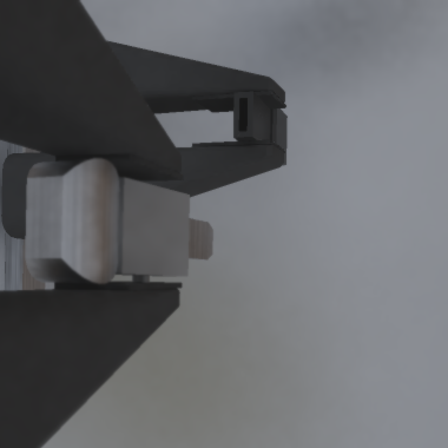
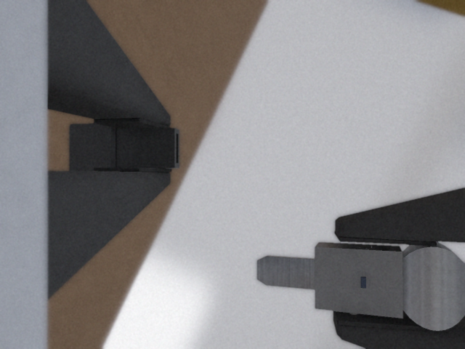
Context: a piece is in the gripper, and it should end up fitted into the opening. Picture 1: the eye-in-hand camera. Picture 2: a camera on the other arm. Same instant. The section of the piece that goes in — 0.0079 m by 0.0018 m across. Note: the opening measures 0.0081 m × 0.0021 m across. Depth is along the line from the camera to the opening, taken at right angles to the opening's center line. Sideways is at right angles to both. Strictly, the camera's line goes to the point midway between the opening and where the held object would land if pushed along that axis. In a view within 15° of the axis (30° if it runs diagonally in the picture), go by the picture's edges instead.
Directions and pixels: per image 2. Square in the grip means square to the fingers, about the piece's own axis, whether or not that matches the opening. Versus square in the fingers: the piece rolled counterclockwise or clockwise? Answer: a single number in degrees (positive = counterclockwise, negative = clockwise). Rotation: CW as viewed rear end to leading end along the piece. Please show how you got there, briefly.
Across its leading end, its midline runs from (257, 259) to (257, 279)
Square in the fingers, that would run from (257, 259) to (257, 279)
So it's rolled about 0°
=> 0

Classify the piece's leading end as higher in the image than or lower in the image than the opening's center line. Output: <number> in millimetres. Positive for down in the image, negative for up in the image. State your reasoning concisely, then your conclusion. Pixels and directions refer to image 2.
Leading end at (257, 269), opening at (177, 148)
Gap along the axis ≈ 22.0 mm
Pushed straight in, it lands at (177, 266)
Its miss has a component of 118.0 px down in the image
Scale that way ≈ 3.65 px/mm
Offset = 118.0 / 3.65 = 32.3 mm
=> +32.3

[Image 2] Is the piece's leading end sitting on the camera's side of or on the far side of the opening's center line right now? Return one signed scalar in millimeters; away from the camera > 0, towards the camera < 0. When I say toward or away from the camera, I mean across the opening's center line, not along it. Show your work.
Image 2: leading end at (257, 269), opening at (177, 148)
Image 1: leading end at (210, 241), opening at (243, 114)
Let g be the gap along the axis, d the offset away from image 2's camera, and s the offset downward in image 2
s ≈ 32.3 mm
In image 2 it looks 20.4 mm out along the axis: 0.95 g + 0.29 d - 0.04 s = 20.4
In image 1 it looks -11.6 mm out along the axis: 0.38 g - 0.74 d - 0.55 s = -11.6
Solving: g = 21.9 mm, d = 2.9 mm
=> +2.9

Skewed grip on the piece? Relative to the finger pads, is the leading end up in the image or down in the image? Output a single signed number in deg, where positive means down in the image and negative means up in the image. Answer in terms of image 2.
+1

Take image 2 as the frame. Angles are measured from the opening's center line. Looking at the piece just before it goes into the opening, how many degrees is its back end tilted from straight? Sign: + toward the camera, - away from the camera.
+9°

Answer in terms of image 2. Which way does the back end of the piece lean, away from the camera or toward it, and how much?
Toward the camera, 9 degrees.

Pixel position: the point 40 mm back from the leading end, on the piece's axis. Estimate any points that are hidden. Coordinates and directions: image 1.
(82, 223)

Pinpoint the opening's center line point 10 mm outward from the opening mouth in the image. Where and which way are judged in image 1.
(230, 103)

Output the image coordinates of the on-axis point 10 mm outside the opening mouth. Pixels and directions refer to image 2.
(212, 148)

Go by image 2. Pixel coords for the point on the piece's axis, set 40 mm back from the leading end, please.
(422, 282)

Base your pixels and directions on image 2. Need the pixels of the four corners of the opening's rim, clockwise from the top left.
(176, 133), (178, 133), (178, 163), (176, 163)

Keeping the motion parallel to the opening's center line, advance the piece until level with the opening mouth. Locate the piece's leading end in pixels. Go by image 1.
(241, 248)
